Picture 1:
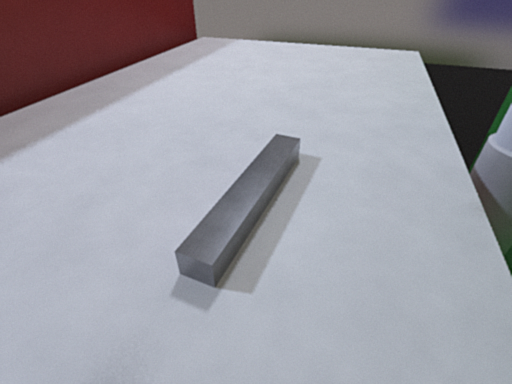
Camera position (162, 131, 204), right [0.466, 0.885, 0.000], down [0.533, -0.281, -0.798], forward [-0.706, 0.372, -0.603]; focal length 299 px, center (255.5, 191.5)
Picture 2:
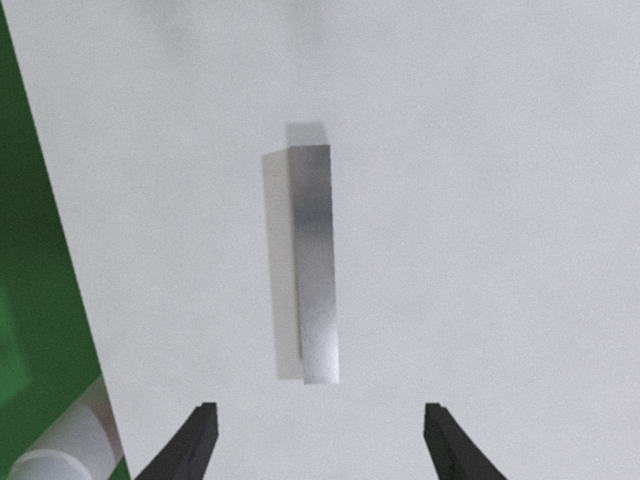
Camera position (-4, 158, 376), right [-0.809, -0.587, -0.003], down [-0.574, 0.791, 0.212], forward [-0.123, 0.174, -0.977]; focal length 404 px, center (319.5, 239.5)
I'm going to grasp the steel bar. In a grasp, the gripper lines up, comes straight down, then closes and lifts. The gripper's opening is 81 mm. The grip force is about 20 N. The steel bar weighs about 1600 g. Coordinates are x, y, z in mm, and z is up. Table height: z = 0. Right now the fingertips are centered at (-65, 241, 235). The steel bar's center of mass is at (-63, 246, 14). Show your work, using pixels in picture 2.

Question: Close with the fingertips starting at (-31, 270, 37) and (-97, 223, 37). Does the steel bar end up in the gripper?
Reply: Open fingertips: (270, 276) and (363, 276)
Their height above the table: 37 mm
Way in: clear.
Between the pads: nothing. They close 9 mm short of it.
Answer: No
